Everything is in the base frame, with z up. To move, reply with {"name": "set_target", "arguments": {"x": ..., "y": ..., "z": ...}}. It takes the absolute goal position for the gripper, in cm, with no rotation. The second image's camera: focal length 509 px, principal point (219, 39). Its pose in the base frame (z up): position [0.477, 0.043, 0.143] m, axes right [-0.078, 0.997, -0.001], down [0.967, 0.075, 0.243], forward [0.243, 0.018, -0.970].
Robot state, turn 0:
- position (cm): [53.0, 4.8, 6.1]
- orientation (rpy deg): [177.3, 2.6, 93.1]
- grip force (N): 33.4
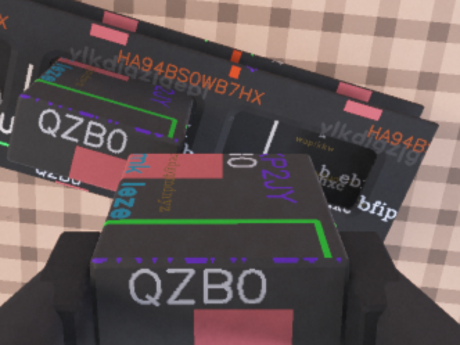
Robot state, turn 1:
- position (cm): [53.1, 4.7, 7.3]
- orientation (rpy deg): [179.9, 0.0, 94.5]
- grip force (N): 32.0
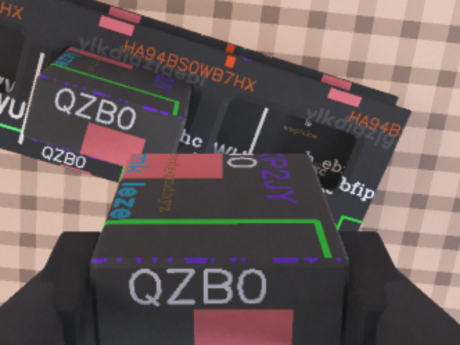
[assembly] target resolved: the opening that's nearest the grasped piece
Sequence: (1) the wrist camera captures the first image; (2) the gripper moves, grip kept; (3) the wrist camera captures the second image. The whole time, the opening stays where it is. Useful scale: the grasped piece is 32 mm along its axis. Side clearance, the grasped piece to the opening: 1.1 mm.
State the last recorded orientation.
[179.9, 0.0, 94.5]

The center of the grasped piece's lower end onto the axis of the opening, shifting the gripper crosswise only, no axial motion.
{"name": "set_target", "arguments": {"x": 54.0, "y": 6.6, "z": 7.3}}

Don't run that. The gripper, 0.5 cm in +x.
{"name": "set_target", "arguments": {"x": 53.6, "y": 4.7, "z": 7.3}}
